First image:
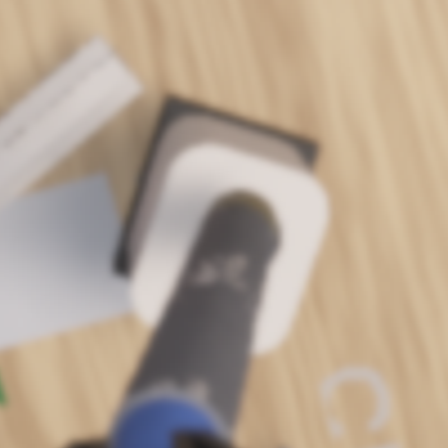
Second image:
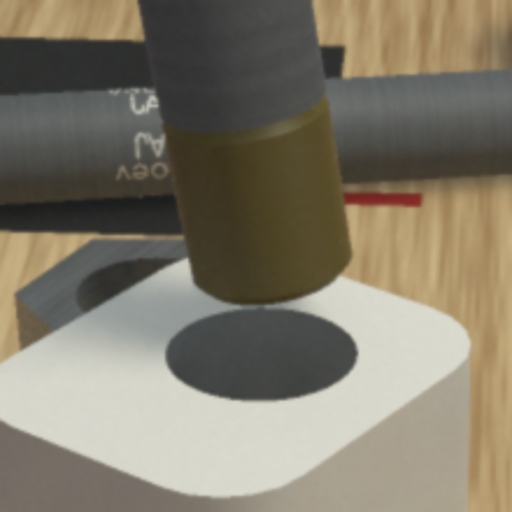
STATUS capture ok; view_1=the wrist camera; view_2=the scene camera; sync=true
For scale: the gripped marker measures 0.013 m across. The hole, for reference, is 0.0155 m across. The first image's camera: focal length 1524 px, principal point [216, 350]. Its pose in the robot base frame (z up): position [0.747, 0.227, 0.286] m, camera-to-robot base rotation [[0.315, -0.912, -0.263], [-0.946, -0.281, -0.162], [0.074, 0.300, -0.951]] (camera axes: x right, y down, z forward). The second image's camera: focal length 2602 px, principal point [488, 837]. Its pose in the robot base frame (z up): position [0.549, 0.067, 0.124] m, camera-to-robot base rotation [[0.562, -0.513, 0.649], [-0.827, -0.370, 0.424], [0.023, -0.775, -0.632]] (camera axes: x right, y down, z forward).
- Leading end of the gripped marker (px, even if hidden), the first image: [241, 224]
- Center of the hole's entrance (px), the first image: [239, 238]
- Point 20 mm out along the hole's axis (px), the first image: [250, 265]
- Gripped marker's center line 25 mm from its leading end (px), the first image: [231, 255]
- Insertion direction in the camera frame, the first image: [-0.07, -0.30, 0.95]
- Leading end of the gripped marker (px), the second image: [274, 276]
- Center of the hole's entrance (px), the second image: [261, 353]
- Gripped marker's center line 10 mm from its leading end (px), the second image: [253, 157]
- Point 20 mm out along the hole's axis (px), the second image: [253, 117]
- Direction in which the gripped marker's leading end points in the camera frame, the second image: [0.12, 0.81, 0.58]
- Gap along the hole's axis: 5.0 mm
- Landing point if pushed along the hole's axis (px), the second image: [276, 332]
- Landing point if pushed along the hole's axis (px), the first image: [239, 217]

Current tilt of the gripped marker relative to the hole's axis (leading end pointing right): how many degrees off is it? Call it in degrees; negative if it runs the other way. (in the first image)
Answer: 8.9

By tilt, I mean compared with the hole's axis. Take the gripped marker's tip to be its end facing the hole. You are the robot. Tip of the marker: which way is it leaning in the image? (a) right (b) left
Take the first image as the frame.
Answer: a

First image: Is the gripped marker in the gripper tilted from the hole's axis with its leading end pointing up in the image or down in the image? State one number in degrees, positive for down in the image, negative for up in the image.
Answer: 1.4

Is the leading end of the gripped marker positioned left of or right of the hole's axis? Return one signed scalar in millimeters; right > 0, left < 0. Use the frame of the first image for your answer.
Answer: -0.1

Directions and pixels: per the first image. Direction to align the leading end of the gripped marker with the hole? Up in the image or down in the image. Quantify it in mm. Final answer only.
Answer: 3.7 mm down

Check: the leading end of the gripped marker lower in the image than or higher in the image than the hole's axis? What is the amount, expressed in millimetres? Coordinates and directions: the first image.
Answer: 3.7 mm higher
